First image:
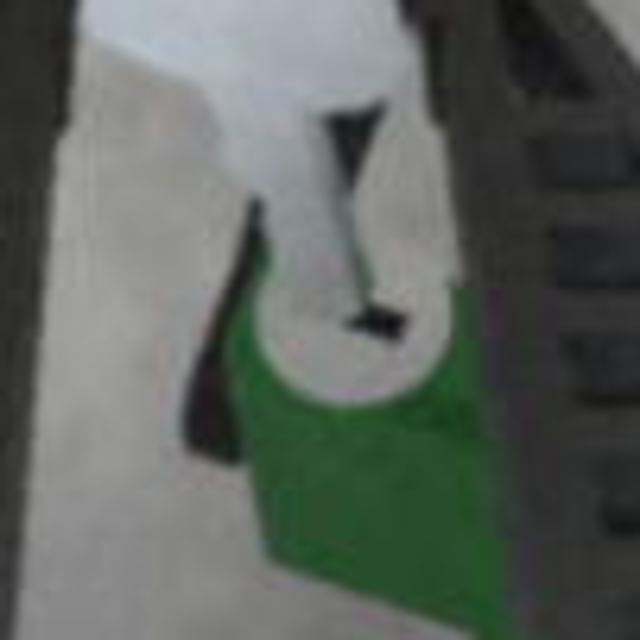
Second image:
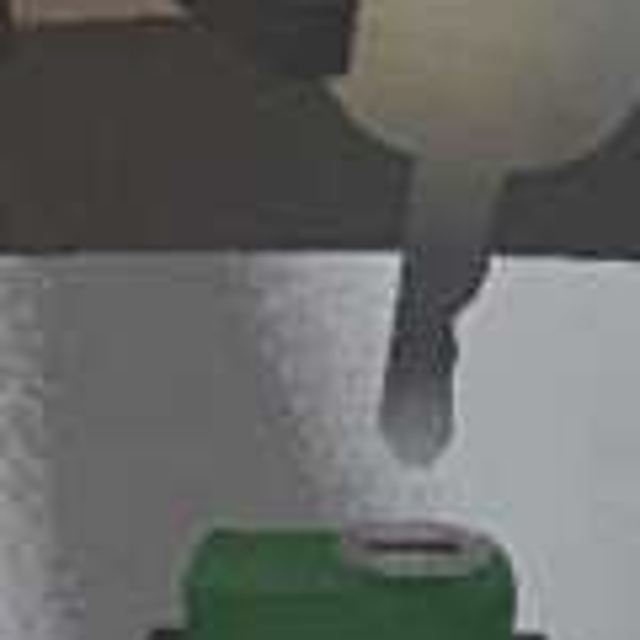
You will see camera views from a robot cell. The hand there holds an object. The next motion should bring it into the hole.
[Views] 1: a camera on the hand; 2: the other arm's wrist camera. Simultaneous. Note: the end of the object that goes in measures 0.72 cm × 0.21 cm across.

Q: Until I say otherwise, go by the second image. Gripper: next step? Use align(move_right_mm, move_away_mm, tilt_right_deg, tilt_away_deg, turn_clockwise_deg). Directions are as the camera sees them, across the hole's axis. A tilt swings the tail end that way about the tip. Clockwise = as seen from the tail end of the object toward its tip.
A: align(0.2, -3.5, -7, 0, -2)
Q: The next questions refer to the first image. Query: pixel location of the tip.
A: (327, 309)
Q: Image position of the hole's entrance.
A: (353, 314)
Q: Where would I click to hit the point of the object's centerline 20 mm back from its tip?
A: (265, 123)
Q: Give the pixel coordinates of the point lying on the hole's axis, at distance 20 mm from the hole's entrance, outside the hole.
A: (327, 142)
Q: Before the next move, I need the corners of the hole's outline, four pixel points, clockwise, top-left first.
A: (307, 282), (411, 315), (399, 345), (295, 312)
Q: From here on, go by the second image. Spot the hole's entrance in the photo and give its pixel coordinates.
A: (414, 547)
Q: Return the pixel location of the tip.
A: (415, 463)
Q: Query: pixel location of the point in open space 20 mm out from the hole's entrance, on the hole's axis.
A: (424, 304)
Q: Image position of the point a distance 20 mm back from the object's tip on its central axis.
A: (453, 224)
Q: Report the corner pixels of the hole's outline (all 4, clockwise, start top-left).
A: (369, 541), (459, 543), (461, 553), (369, 551)
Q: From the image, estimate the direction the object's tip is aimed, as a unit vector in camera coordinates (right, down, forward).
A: [-0.15, 0.92, 0.37]
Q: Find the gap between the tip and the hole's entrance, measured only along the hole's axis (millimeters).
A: 6.1
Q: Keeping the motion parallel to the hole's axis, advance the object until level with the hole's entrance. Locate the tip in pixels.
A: (412, 532)
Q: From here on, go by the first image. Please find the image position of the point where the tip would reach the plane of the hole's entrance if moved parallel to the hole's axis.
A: (335, 359)
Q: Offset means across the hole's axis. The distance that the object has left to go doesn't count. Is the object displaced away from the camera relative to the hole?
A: No
